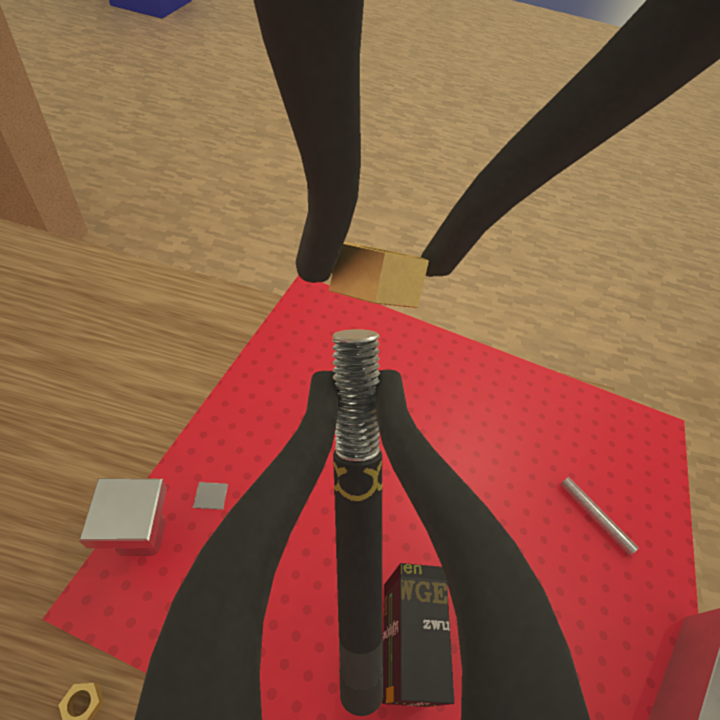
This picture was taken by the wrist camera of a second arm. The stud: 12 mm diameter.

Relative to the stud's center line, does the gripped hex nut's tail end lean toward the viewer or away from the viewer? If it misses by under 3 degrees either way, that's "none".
none
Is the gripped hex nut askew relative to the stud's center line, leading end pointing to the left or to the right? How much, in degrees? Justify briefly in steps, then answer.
Leading end at [372, 296]
10 mm back along its center line: [381, 251]
If it were straight, that would be at [372, 250]
The difference has a component of 9.4 px to the right
At about 4.6 px/mm, that's 9.4 / 4.6 = 2.0 mm
Its tail end leans asin(2.0 / 10) = 12° that way, so its leading end points to the left
Final answer: Left, 12 degrees
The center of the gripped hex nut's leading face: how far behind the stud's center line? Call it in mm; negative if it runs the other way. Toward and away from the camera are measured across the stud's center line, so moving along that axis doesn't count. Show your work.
Leading end at [372, 296], stud at [355, 334]
Gap along the axis ≈ 10.6 mm
Pushed straight on, it lands at [372, 342]
Its miss has a component of 8.4 px toward the viewer
Scale that way ≈ 0.95 px/mm
Offset = 8.4 / 0.95 = 8.8 mm
Final answer: -8.8
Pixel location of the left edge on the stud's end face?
[332, 334]
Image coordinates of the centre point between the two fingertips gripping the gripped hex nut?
[375, 269]
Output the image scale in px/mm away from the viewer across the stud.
0.9
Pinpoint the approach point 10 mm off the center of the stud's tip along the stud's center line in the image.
[355, 293]
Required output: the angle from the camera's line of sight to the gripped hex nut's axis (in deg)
83 degrees
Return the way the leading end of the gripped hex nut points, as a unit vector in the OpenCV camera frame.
[-0.19, 0.95, 0.26]
